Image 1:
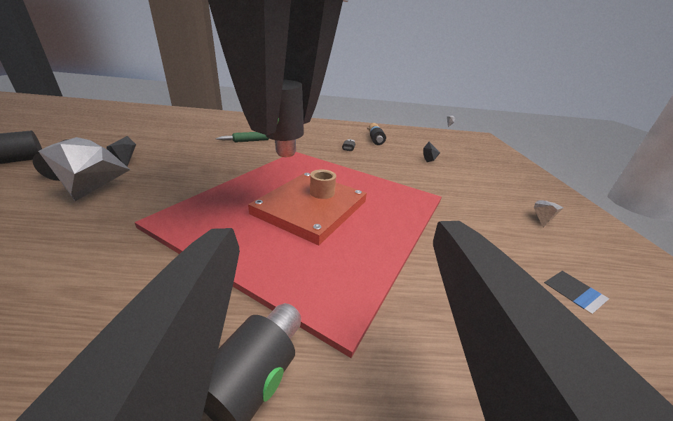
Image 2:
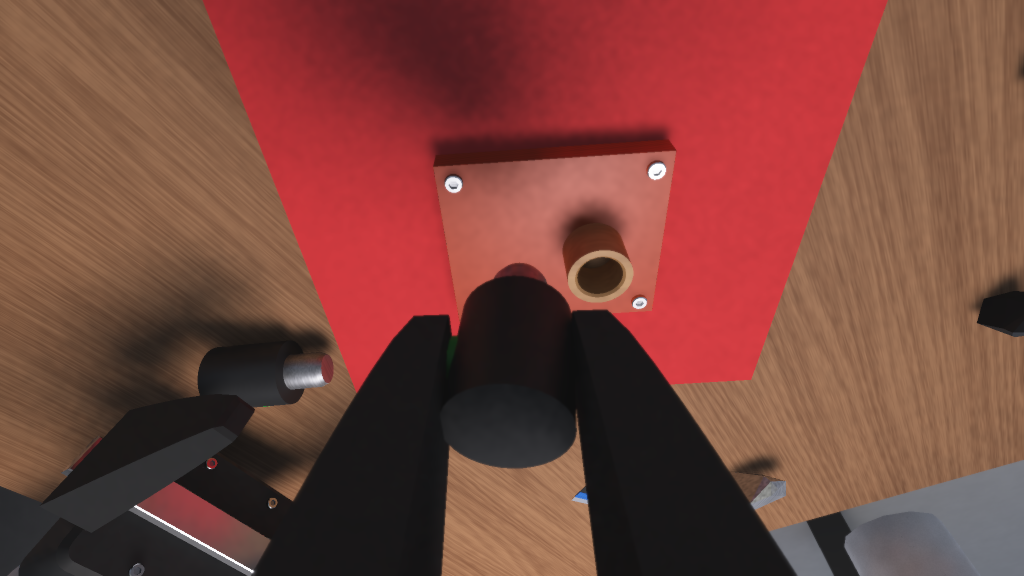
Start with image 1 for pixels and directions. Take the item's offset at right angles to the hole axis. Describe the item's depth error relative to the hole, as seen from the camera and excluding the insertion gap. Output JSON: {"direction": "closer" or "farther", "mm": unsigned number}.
{"direction": "closer", "mm": 11.0}
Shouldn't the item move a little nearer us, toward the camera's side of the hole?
No
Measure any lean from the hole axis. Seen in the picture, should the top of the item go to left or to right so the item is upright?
right
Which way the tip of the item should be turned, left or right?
It should be turned to the left.
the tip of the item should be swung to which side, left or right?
left
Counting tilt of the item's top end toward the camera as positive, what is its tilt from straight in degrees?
4°
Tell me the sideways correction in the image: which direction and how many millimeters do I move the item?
Right, 27.6 mm
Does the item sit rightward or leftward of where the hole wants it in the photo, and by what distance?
Leftward, 27.6 mm
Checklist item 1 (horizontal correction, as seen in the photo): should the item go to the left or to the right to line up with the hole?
Right
